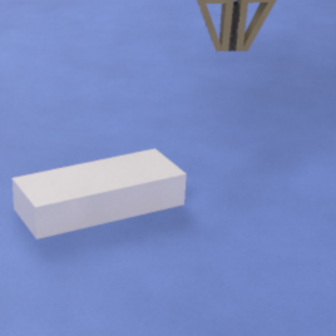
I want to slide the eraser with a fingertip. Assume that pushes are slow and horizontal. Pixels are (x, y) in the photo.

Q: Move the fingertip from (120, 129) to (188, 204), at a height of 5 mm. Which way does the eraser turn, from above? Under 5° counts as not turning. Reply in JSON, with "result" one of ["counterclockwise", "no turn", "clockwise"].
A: {"result": "clockwise"}
